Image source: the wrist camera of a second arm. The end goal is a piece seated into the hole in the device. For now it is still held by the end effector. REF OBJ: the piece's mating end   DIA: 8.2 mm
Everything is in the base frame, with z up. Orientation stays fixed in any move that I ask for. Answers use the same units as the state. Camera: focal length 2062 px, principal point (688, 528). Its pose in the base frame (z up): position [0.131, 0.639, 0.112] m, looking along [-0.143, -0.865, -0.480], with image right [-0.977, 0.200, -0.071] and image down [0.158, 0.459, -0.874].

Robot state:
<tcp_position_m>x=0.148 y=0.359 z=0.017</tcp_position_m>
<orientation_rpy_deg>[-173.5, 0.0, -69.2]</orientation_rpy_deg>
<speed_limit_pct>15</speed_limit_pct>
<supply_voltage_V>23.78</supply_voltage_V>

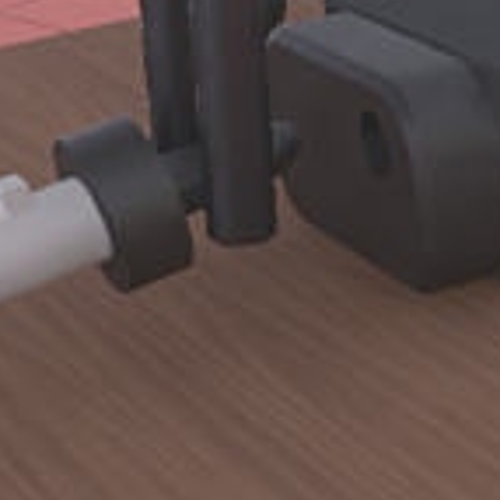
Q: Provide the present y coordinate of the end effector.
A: 0.359
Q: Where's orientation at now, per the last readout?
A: [-173.5, 0.0, -69.2]
